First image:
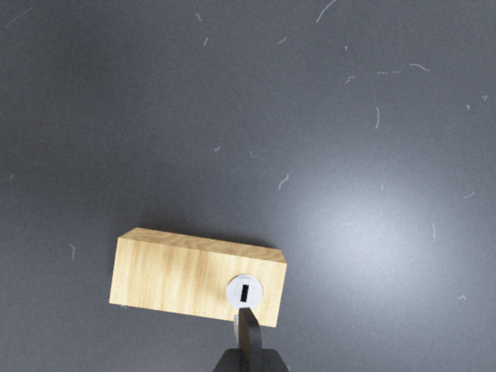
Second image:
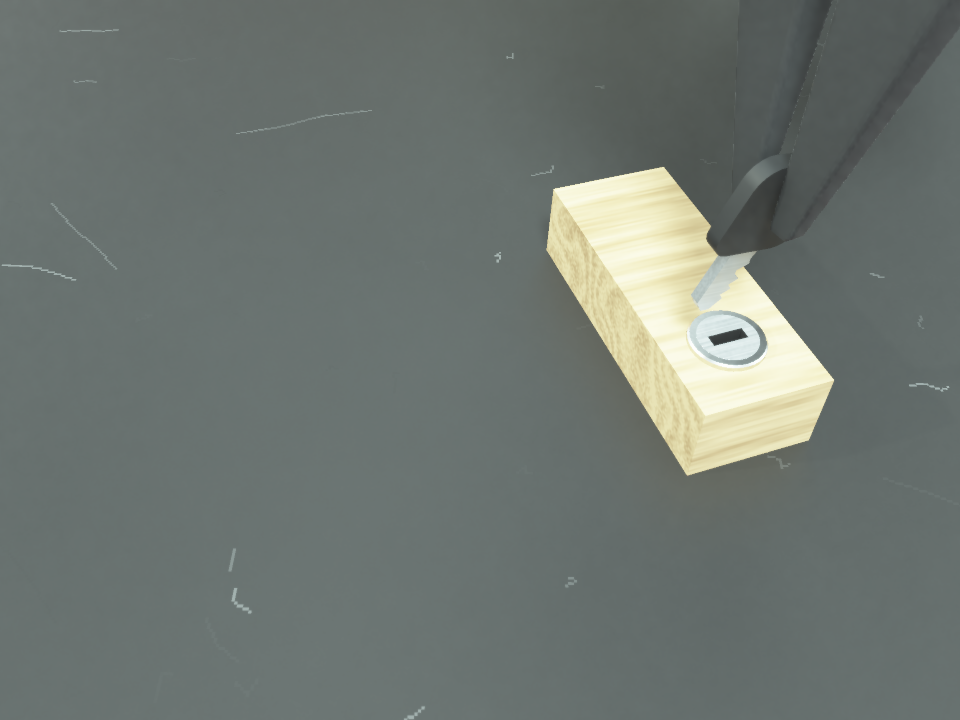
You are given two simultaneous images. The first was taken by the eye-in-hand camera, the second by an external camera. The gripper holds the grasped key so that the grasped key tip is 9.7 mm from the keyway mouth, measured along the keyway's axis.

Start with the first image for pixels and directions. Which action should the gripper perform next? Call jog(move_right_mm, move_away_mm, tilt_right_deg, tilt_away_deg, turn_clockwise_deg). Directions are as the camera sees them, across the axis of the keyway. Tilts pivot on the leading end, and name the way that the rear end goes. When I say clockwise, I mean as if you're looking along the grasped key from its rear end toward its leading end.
jog(3.4, -7.2, -9, 14, 9)

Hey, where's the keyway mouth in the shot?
(244, 293)

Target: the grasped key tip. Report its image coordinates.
(236, 320)

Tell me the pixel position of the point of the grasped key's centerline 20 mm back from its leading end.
(243, 339)

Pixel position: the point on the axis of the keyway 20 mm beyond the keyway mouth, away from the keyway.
(244, 318)

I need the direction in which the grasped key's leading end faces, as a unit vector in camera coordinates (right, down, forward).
[-0.19, 0.16, 0.97]

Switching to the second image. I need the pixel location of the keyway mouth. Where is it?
(727, 337)

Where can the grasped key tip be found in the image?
(701, 305)

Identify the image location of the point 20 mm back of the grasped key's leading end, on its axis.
(747, 240)

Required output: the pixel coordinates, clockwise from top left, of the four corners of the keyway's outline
(707, 336), (741, 328), (748, 337), (714, 346)

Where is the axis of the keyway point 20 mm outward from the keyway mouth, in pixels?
(748, 269)

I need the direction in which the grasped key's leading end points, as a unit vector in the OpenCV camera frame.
[-0.32, 0.63, 0.71]

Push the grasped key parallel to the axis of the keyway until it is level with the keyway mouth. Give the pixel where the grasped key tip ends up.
(692, 337)

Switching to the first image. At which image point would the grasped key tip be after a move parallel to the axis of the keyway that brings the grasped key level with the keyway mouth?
(237, 307)

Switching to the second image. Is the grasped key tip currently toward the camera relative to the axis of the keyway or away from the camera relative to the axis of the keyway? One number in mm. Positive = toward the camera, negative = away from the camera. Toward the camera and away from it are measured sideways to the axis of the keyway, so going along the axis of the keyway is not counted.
3.0
